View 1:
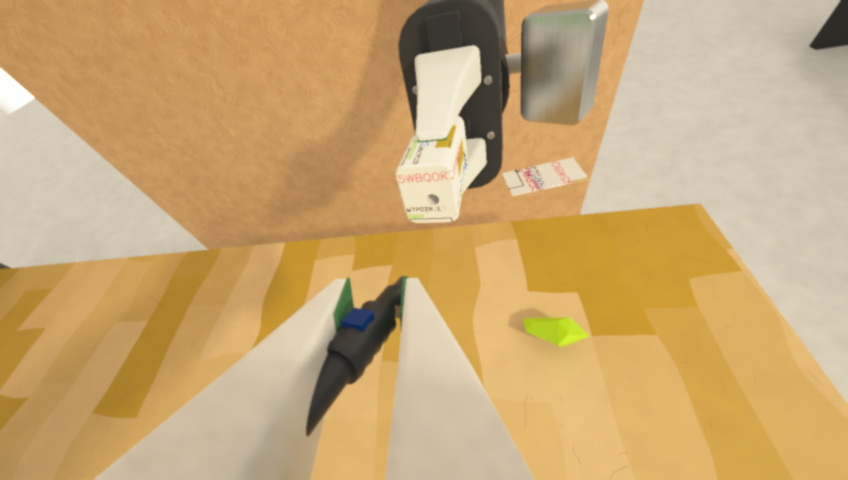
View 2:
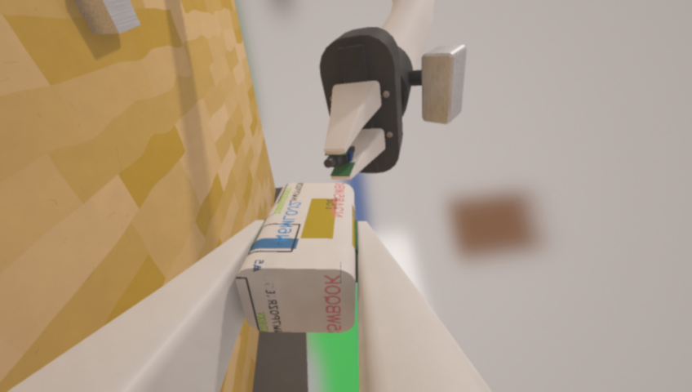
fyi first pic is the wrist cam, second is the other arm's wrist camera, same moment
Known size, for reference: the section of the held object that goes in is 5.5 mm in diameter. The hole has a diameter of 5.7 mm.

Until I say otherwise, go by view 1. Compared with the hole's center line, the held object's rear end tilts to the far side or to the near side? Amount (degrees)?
near side, 13 degrees
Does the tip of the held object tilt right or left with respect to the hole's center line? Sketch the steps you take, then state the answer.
Tip at (406, 282)
30 mm back along its center line: (353, 348)
If it were straight, that would be at (379, 374)
The difference has a component of 31.4 px left
At about 4.06 px/mm, that's 31.4 / 4.06 = 7.7 mm
Its rear end leans asin(7.7 / 30) = 15° that way, so its tip points right
Answer: right
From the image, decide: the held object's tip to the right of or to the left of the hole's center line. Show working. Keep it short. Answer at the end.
Tip at (406, 282), hole at (432, 199)
Gap along the axis ≈ 48.5 mm
Pushed straight in, it lands at (431, 196)
Its miss has a component of 2.2 px left
Scale that way ≈ 2.32 px/mm
Offset = 2.2 / 2.32 = 0.9 mm
Answer: left
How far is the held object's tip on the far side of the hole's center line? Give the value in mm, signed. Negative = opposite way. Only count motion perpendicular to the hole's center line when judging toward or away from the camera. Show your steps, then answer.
View 1: tip at (406, 282), hole at (432, 199)
View 2: tip at (327, 163), hole at (314, 203)
Let g be the gap along the axis, d the offset away from view 1's camera, and s the offset to the right in view 1
s ≈ -0.9 mm
In view 1 it looks 27.6 mm out along the axis: 0.59 g + 0.8 d = 27.6
In view 2 it looks 25.0 mm out along the axis: 0.51 g - 0.54 d + 0.67 s = 25.0
Solving: g = 48.7 mm, d = -1.4 mm
Answer: -1.4
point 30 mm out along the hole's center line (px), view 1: (419, 247)
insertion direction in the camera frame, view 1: [0.18, -0.67, 0.72]
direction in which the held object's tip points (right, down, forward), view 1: [0.38, -0.41, 0.83]
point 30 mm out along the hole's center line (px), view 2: (321, 175)
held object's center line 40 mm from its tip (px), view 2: (348, 153)
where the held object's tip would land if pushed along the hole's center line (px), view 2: (318, 204)
